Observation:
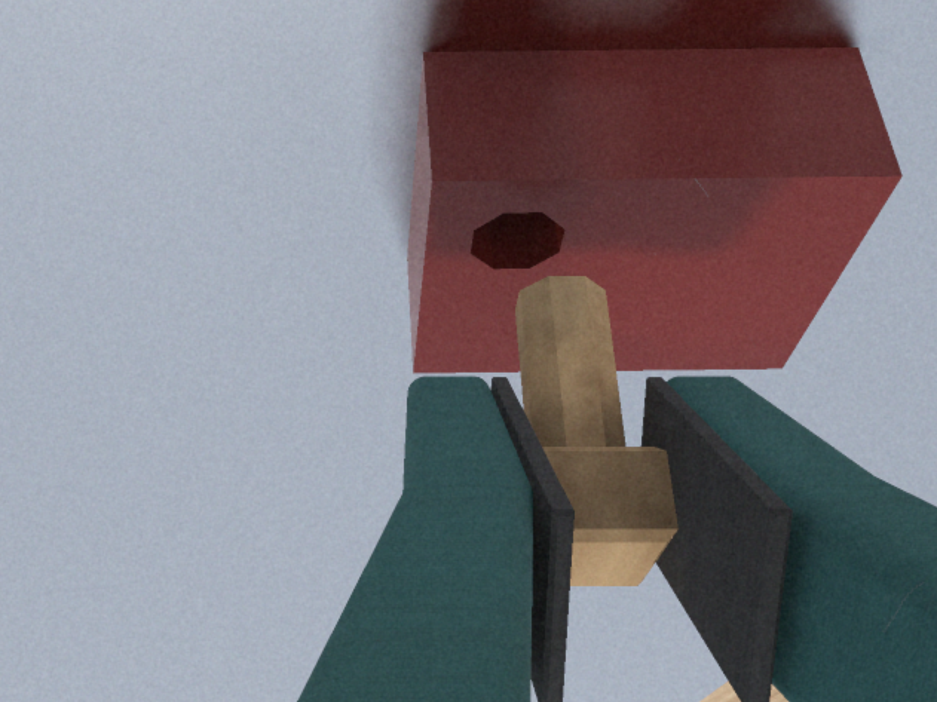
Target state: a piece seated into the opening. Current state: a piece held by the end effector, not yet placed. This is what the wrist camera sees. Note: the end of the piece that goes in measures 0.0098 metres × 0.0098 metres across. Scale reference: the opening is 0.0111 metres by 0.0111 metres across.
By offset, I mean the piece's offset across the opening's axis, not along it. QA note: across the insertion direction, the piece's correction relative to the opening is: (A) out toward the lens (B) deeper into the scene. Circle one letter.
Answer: B
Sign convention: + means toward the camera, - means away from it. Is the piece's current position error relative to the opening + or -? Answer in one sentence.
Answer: The error is +.
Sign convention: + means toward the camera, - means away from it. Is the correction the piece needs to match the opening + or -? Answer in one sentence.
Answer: The correction is -.
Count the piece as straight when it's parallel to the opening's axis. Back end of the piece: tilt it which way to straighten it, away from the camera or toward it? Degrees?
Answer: Toward the camera, 1.7°
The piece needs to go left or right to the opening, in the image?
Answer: Left
